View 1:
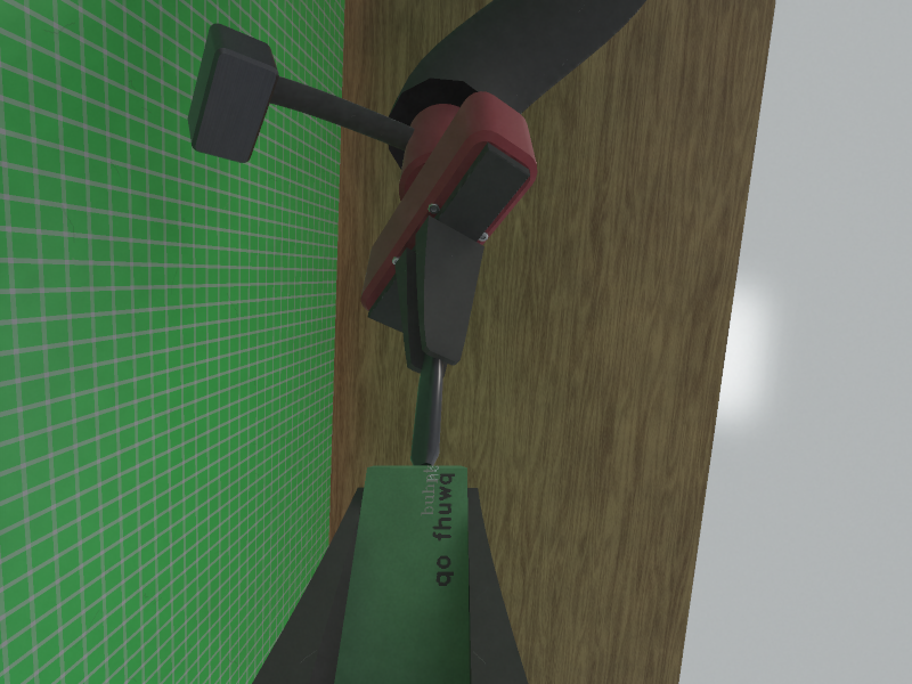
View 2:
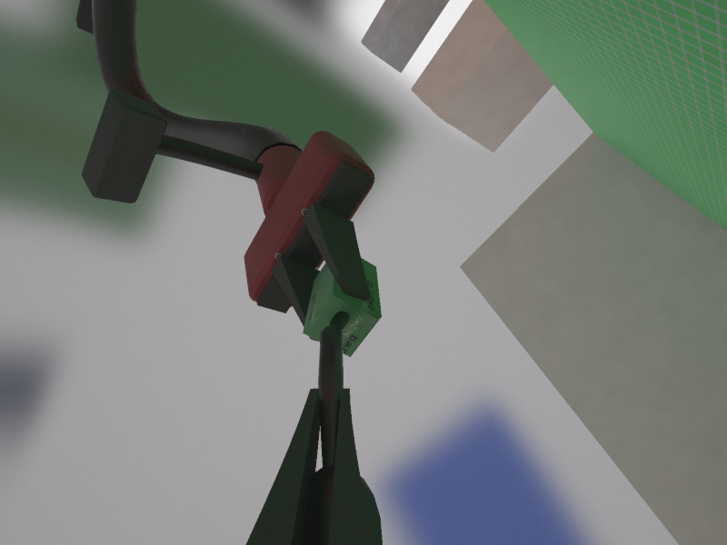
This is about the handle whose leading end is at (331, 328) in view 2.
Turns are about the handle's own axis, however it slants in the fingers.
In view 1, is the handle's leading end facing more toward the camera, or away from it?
Toward
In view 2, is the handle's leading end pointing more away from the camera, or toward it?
Away
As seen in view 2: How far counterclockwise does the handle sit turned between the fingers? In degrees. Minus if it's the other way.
13.5
